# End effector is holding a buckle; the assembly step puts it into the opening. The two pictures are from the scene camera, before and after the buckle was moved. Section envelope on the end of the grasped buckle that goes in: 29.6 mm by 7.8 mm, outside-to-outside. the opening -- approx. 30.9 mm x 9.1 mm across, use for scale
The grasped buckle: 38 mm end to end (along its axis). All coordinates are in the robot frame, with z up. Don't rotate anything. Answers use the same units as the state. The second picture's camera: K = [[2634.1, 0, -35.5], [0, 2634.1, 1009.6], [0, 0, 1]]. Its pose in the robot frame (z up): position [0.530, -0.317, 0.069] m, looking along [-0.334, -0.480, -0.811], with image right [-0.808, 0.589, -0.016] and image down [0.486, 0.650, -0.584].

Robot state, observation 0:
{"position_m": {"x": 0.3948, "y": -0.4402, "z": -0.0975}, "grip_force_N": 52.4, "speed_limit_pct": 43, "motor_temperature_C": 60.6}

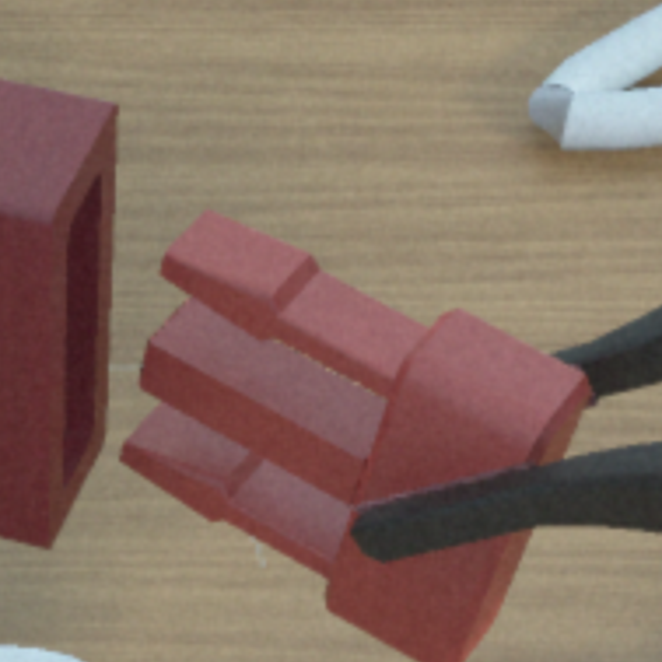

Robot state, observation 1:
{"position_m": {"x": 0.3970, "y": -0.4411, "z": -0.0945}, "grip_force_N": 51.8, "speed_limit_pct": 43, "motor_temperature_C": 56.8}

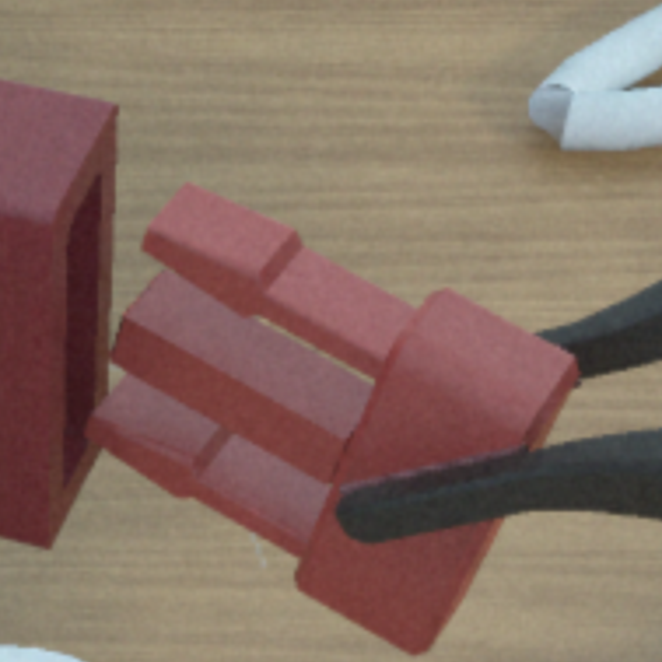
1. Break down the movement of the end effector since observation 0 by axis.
{"x": 0.0022, "y": -0.0009, "z": 0.0030}
